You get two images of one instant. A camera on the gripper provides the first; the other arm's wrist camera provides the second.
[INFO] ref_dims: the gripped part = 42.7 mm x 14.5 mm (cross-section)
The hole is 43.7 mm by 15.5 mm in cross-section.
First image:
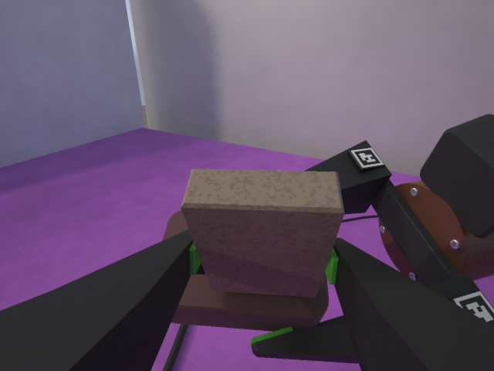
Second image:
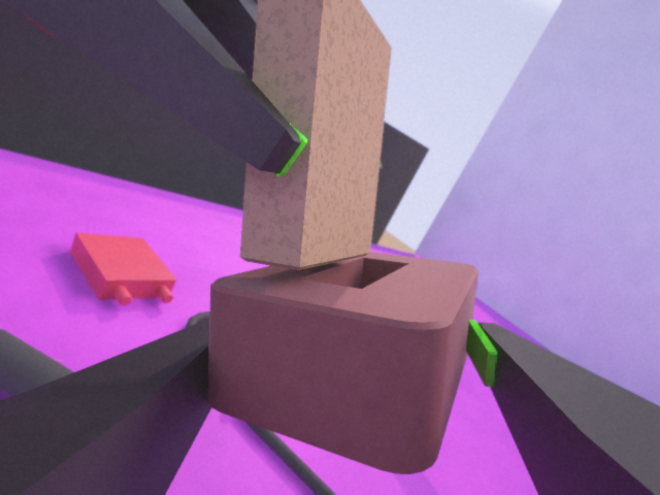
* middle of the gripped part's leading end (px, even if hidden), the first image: (263,278)
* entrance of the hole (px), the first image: (239,260)
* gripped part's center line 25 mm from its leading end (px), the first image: (263,249)
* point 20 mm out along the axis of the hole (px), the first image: (237,239)
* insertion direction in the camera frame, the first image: [0.02, 0.64, 0.77]
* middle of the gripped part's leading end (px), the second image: (315,258)
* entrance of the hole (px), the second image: (362,269)
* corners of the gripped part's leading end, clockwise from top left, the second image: (245,261), (327,249), (365,255), (297,270)
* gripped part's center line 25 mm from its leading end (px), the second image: (324,158)
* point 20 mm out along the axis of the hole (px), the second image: (368,195)
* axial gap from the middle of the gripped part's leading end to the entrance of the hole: 3.5 mm
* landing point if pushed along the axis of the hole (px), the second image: (314,271)
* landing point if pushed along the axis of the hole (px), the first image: (263,281)
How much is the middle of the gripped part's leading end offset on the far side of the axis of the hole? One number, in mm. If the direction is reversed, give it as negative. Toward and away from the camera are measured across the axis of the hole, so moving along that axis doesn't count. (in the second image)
-7.3
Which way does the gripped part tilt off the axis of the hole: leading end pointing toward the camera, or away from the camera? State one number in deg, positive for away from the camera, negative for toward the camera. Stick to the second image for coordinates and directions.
-1
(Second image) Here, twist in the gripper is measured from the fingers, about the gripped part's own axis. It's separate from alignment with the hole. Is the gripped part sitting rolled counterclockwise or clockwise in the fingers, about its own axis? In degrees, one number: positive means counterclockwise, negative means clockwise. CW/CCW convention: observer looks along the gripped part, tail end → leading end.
0
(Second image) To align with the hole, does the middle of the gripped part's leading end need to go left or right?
right
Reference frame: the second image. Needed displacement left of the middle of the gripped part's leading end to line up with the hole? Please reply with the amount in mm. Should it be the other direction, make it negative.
-12.6
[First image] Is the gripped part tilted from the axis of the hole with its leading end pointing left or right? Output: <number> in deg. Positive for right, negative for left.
2
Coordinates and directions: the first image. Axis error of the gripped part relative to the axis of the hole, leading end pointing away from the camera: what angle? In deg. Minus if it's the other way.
-1
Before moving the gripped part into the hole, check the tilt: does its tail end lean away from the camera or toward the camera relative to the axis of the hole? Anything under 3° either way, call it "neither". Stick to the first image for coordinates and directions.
neither
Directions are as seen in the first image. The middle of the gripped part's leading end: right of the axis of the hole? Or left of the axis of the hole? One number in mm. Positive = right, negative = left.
10.8
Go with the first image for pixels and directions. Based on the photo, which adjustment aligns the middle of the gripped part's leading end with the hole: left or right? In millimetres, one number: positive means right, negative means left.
-10.8
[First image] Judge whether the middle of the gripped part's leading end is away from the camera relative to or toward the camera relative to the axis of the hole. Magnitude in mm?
9.8 mm toward
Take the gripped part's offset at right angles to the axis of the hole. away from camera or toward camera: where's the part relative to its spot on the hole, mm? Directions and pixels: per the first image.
toward camera, 9.8 mm
